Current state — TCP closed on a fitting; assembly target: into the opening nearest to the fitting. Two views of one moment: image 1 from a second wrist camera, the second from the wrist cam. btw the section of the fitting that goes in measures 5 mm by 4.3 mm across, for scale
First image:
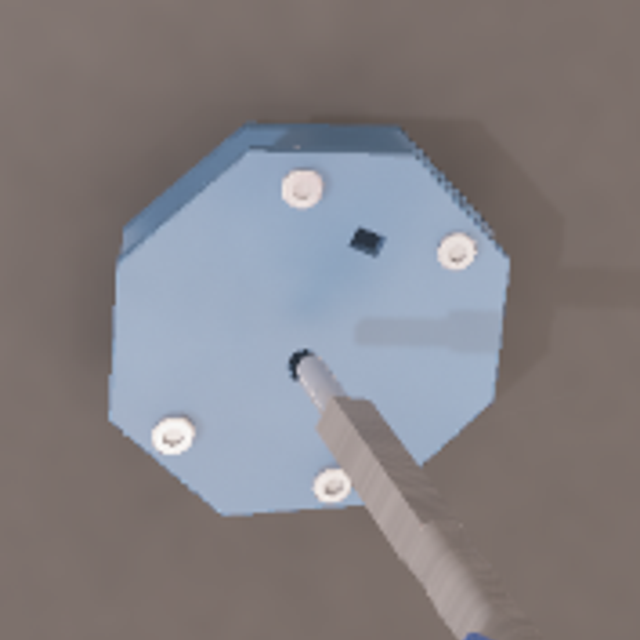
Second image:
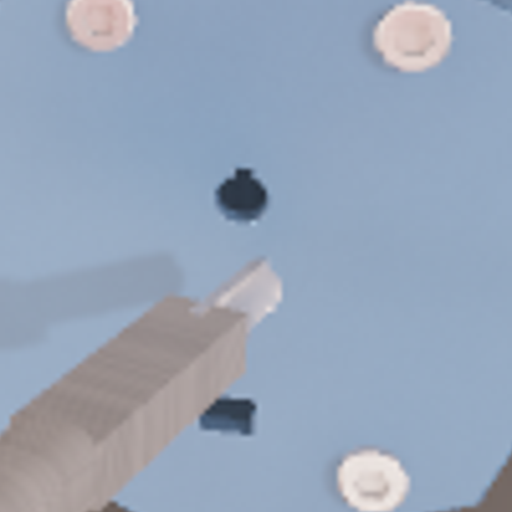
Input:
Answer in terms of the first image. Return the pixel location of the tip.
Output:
(309,365)
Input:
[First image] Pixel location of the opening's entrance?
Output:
(303,363)
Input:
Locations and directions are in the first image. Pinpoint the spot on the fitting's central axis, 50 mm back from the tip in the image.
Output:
(473,601)
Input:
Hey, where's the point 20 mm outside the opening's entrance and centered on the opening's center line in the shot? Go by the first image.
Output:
(314,432)
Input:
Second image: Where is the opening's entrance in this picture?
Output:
(241,199)
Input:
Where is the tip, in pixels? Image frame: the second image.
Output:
(260,286)
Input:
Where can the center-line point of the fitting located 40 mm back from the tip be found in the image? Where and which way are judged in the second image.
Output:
(52,464)
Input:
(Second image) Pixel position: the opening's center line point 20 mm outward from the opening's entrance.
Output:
(235,273)
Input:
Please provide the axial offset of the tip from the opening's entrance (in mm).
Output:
10 mm
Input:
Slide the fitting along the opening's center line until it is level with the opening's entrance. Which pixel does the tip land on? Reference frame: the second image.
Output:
(262,248)
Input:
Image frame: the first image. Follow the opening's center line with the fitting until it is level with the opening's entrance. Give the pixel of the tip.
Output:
(304,334)
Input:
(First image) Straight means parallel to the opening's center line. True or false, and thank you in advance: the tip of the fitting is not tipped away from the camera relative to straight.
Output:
True
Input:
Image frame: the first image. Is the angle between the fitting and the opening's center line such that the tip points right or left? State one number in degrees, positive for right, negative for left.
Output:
-17
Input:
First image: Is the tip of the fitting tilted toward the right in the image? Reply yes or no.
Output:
no
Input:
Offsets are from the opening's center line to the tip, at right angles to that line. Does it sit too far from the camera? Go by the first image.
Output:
No.
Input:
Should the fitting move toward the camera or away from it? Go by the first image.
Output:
away
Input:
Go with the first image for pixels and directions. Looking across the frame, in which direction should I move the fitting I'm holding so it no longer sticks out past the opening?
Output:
To the left.
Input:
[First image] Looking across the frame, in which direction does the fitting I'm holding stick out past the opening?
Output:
To the right.
